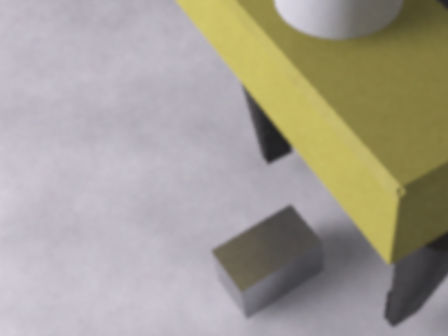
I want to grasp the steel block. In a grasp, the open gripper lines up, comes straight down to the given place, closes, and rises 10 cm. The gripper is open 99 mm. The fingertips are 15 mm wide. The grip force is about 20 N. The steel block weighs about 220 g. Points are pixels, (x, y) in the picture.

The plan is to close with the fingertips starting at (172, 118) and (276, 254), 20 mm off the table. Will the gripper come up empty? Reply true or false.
true
